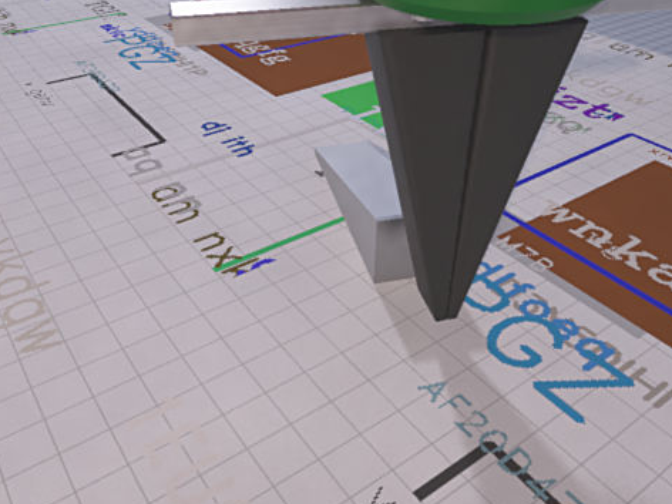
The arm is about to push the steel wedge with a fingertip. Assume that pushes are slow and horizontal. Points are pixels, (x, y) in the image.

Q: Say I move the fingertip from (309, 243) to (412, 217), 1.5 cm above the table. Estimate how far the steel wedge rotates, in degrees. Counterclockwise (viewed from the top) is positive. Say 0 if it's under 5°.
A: 23
